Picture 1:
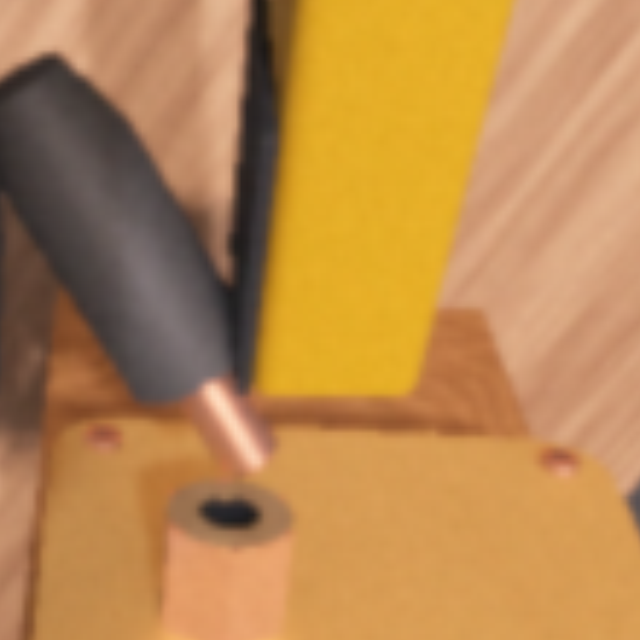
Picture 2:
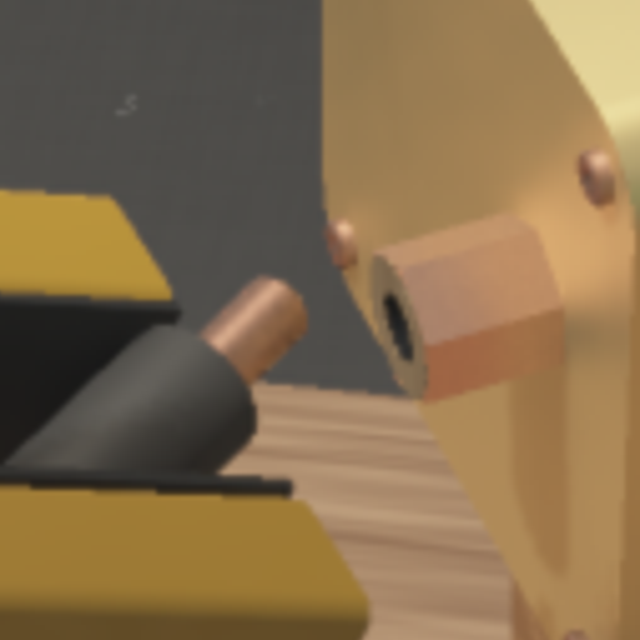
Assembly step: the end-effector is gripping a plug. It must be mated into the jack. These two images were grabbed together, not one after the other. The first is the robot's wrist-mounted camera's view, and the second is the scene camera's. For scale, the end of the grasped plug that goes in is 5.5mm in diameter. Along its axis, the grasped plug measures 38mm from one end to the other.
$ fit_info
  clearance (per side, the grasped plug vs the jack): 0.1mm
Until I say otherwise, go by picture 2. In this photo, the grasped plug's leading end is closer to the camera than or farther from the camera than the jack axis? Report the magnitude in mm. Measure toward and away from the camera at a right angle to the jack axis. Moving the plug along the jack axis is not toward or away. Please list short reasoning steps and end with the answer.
Picture 2: tip at (284, 301), jack at (398, 327)
Picture 1: tip at (253, 460), jack at (230, 513)
Let g be the gap along the axis, d the offset away from picture 2's camera, and s the offset downward in picture 2
s ≈ -4.3 mm
In picture 2 it looks 7.6 mm out along the axis: 0.96 g + 0.26 d = 7.6
In picture 1 it looks 1.6 mm across the axis (right is positive): 0.6 d - 0.8 s = 1.6
Solving: g = 8.7 mm, d = -3.1 mm
=> Closer, 3.1 mm
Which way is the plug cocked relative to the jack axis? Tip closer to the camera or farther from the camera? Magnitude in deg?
Farther, 23°
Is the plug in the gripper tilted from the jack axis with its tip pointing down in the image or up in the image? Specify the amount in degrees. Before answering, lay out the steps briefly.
Tip at (284, 301)
20 mm back along its center line: (122, 459)
If it were straight, that would be at (31, 374)
The difference has a component of 106.1 px down in the image
At about 13.53 px/mm, that's 106.1 / 13.53 = 7.8 mm
Its rear end leans asin(7.8 / 20) = 23° that way, so its tip points up in the image
=> Up, 23°
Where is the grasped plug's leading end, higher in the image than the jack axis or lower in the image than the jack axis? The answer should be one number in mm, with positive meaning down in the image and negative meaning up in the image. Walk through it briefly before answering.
Tip at (284, 301), jack at (398, 327)
Gap along the axis ≈ 8.7 mm
Pushed straight in, it lands at (393, 270)
Its miss has a component of 56.6 px up in the image
Scale that way ≈ 13.28 px/mm
Offset = 56.6 / 13.28 = 4.3 mm
=> -4.3
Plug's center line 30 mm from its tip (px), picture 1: (74, 170)
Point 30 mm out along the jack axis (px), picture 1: (260, 202)
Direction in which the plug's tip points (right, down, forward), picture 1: [0.49, 0.76, 0.42]
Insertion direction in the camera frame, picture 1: [-0.05, 0.87, 0.49]
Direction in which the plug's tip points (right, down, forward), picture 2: [0.64, -0.61, 0.48]
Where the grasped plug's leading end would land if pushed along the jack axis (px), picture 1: (244, 545)
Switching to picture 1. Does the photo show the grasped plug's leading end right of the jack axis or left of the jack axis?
Right
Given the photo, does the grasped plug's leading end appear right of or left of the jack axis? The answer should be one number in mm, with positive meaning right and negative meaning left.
+1.6
